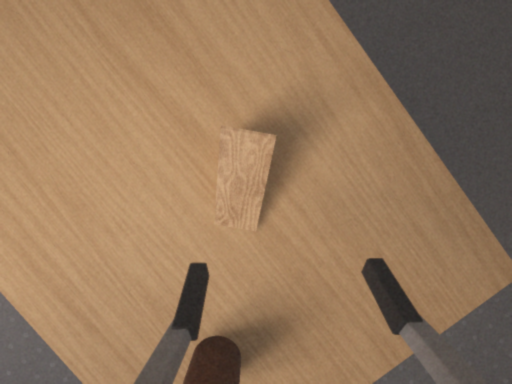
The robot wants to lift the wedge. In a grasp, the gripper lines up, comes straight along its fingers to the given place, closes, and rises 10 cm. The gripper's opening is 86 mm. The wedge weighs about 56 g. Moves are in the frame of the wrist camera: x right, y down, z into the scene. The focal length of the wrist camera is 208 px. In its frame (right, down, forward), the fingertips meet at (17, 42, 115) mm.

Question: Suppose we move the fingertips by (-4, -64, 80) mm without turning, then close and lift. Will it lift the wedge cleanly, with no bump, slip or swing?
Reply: No

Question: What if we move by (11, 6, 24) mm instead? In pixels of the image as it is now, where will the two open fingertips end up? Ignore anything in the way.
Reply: (232, 264) and (360, 261)

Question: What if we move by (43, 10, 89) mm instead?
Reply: (273, 245) and (360, 243)

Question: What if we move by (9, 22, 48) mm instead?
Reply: (233, 275) and (343, 272)

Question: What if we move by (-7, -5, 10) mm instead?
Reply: (200, 255) and (342, 251)
